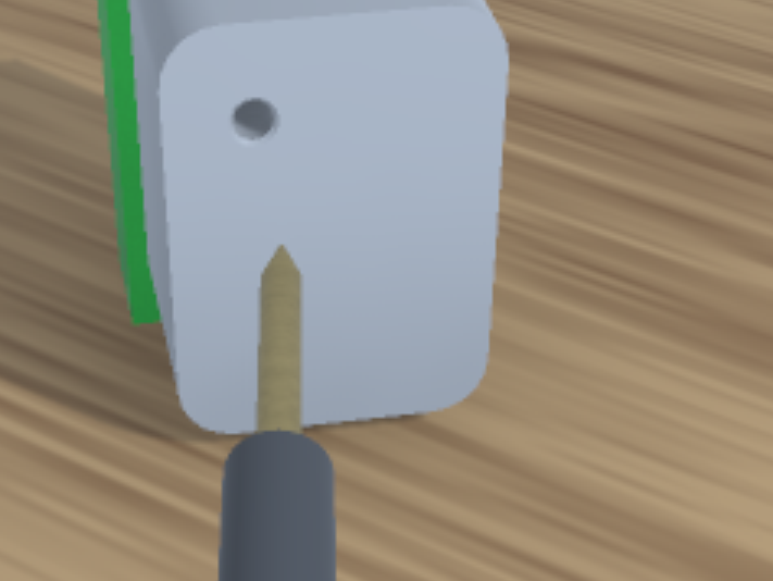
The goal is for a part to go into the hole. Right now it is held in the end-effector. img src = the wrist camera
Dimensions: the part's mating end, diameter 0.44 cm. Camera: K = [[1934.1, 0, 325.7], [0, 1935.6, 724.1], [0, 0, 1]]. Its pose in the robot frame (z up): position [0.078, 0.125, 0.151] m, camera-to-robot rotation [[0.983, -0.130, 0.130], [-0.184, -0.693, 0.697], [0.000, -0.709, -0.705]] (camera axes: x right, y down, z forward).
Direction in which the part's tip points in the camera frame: [-0.01, -0.70, 0.71]
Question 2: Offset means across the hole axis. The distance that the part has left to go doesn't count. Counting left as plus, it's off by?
1 mm
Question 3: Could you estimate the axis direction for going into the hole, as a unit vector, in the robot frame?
[0.00, 1.00, 0.00]
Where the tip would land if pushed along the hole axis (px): (251, 152)
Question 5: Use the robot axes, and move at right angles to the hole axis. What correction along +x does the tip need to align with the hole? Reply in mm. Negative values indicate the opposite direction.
0
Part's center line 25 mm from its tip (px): (279, 383)
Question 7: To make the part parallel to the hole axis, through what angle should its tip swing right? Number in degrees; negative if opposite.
-10
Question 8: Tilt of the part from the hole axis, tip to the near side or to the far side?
Far side
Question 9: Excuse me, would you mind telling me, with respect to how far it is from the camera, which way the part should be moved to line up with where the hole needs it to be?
Nearer the camera
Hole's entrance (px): (253, 122)
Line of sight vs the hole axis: 29°
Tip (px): (281, 247)
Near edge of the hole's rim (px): (247, 104)
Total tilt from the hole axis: 10°
